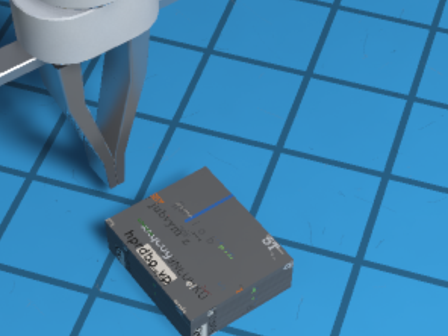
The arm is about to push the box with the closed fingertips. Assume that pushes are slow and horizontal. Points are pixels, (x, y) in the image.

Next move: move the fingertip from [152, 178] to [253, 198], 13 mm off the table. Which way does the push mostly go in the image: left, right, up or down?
right

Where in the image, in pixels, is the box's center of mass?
[198, 254]

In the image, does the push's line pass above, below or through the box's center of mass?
Above it

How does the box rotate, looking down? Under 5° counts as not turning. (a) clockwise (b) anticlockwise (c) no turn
a
